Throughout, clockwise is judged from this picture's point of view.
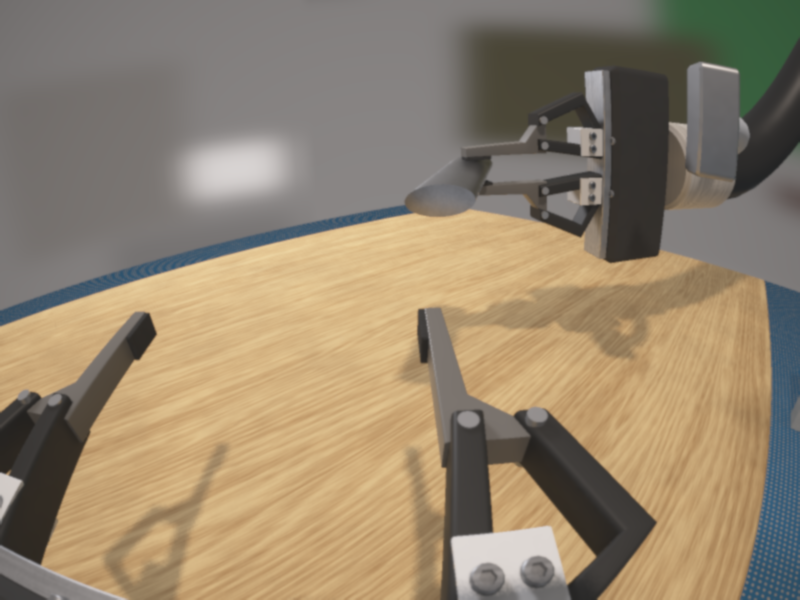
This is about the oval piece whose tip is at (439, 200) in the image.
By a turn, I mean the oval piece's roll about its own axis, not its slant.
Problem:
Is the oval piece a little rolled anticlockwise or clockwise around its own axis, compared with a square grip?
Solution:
anticlockwise

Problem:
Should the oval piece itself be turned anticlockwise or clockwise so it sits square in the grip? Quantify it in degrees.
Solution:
2° clockwise
